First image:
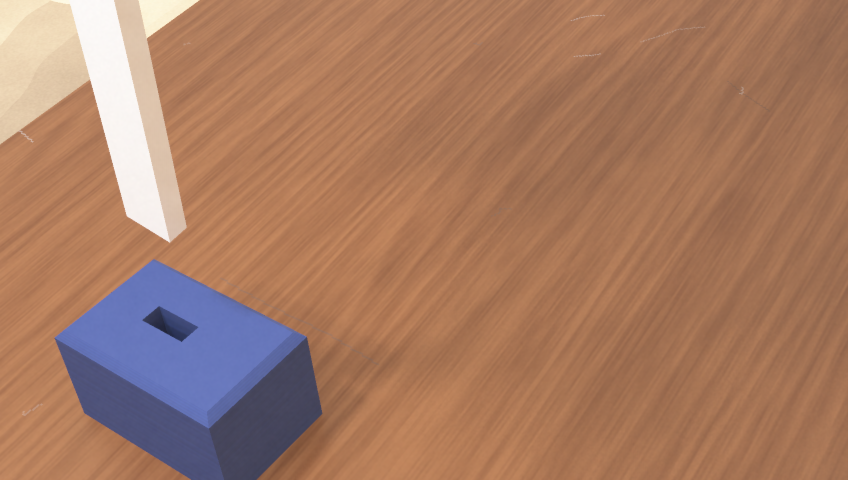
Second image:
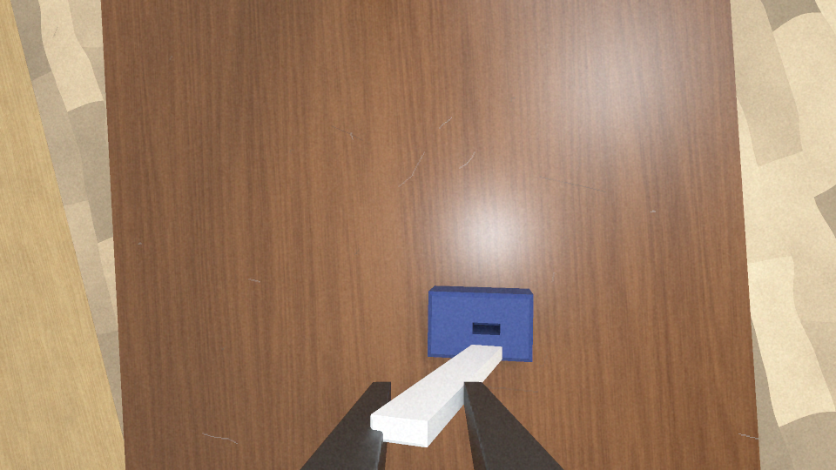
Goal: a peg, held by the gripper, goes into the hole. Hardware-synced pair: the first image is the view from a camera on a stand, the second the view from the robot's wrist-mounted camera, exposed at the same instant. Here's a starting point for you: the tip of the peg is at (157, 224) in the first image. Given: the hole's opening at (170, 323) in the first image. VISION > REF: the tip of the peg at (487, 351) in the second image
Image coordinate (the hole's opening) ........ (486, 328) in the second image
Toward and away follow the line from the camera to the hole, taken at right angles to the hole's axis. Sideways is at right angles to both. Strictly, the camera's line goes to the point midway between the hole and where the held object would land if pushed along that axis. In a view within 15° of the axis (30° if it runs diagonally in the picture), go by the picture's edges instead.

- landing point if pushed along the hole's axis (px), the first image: (182, 310)
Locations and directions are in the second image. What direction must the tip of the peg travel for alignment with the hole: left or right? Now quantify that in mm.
0 mm
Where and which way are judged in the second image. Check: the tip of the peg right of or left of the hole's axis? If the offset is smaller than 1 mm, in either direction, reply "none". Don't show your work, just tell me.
none
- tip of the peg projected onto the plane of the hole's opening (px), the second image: (487, 338)
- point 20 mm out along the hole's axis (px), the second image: (485, 340)
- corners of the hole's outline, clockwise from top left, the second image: (472, 322), (500, 323), (500, 335), (472, 334)
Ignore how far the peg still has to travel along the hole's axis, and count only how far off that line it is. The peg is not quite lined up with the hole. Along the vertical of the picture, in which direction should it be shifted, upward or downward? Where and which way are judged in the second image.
Upward
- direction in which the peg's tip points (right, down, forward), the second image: [0.30, 0.07, 0.95]
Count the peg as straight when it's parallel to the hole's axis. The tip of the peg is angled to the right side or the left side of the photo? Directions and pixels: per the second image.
It is angled to the right side.
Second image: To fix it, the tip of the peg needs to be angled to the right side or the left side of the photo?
It needs to be angled to the left side.
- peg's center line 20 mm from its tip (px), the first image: (137, 141)
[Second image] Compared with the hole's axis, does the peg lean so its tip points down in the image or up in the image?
down
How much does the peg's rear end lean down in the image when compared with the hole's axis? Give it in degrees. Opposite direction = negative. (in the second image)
-4
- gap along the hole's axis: 21 mm
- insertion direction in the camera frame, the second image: [0.15, 0.00, 0.99]
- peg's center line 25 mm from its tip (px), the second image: (471, 365)
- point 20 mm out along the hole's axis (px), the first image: (144, 240)
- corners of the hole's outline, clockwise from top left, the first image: (141, 320), (159, 306), (198, 327), (181, 341)
